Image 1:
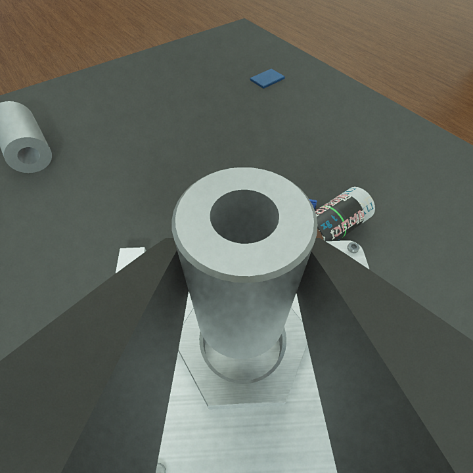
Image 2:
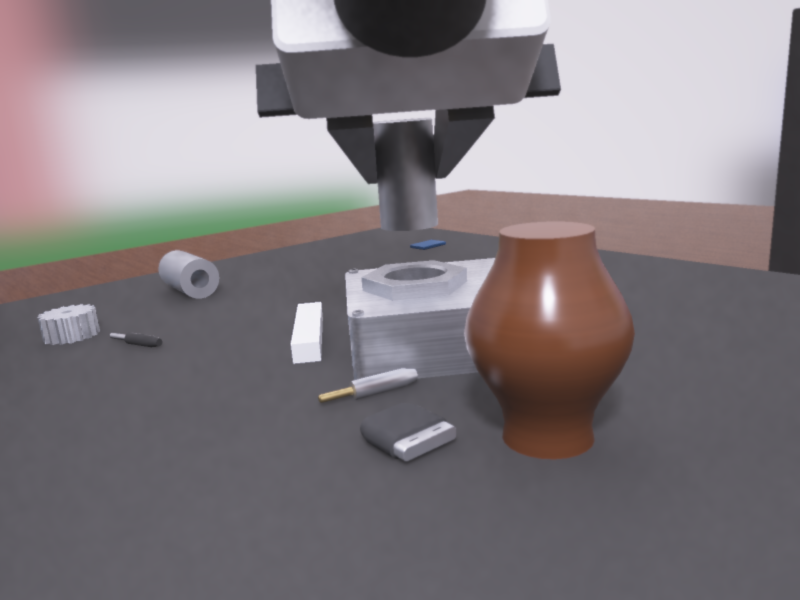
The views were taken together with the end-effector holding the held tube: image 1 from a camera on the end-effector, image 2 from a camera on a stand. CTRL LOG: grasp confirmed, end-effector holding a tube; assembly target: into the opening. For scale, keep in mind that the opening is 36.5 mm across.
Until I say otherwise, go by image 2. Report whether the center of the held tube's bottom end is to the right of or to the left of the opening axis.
Left
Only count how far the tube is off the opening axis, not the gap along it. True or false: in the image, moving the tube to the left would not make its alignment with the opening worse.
False
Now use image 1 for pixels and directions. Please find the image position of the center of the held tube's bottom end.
[241, 313]
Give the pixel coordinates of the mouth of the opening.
[242, 336]
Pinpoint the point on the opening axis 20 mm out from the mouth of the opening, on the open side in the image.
[243, 321]
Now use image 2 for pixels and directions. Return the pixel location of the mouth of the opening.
[414, 272]
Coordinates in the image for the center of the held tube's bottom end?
[409, 225]
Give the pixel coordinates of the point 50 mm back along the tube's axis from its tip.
[403, 137]
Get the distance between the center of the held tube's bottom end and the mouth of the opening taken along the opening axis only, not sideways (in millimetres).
27.9 mm
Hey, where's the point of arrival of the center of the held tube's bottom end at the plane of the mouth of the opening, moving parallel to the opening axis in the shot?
[412, 272]
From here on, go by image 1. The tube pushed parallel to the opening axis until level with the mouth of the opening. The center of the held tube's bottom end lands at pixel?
[240, 336]
